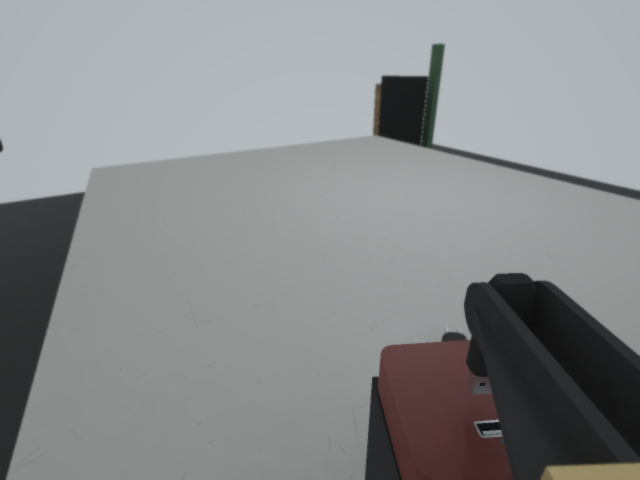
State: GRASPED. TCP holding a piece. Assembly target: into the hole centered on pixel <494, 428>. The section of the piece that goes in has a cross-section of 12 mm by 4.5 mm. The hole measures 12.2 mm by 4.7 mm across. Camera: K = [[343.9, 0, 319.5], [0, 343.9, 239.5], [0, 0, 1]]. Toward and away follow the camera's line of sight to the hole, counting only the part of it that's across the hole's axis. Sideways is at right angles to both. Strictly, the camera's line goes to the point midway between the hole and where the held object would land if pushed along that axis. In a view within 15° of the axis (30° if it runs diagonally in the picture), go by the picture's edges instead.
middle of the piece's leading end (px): (483, 389)
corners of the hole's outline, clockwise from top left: (476, 423), (507, 421), (514, 433), (482, 435)
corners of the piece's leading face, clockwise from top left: (466, 385), (496, 384), (502, 393), (471, 395)
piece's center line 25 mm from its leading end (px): (496, 341)
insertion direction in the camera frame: [0.02, 0.90, 0.45]
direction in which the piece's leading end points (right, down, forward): [0.03, 0.89, 0.46]
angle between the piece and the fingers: 89 degrees
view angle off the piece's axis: 44 degrees
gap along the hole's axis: 7.9 mm
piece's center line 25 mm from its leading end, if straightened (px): (497, 340)
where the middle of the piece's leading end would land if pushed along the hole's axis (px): (480, 403)
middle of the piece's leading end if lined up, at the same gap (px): (499, 414)

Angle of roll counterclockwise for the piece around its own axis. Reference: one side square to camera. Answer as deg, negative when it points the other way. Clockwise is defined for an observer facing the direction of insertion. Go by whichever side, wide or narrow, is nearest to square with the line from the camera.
34

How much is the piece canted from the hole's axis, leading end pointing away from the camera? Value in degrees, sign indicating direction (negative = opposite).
1

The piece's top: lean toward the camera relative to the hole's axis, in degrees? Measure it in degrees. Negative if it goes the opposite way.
1

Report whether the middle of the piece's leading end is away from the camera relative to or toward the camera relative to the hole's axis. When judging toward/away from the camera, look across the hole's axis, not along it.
away

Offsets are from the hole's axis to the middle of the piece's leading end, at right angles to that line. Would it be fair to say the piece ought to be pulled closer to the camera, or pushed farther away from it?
pulled

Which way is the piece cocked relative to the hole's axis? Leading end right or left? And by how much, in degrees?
0 degrees
